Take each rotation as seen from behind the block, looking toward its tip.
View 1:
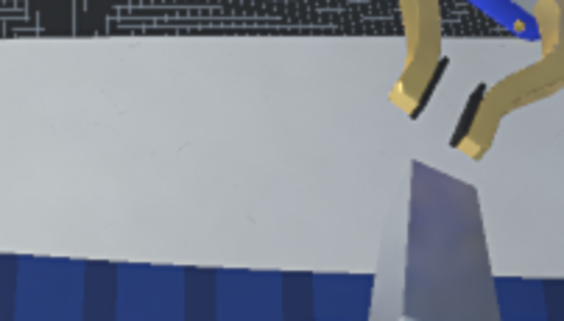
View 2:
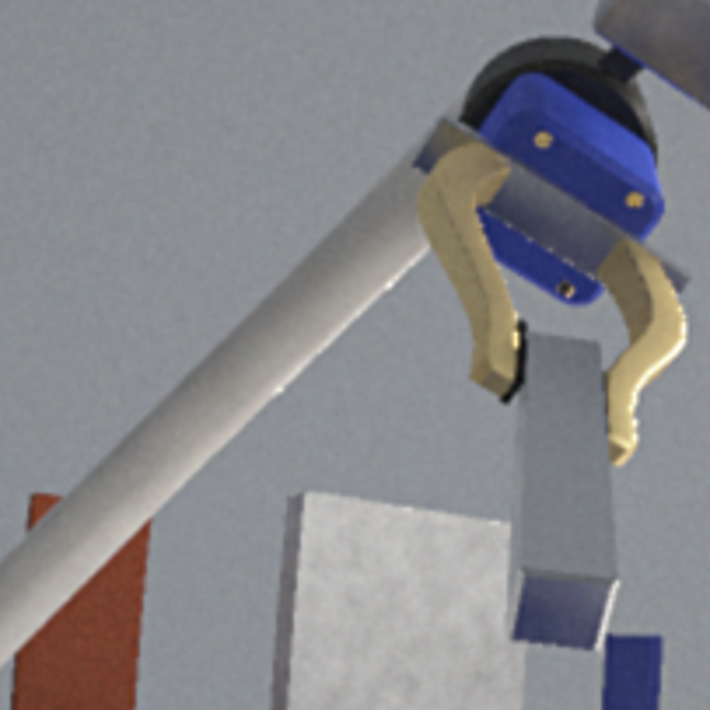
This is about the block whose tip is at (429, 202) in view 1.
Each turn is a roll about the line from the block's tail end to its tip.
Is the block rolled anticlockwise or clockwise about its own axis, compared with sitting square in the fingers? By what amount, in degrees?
clockwise, 25 deg
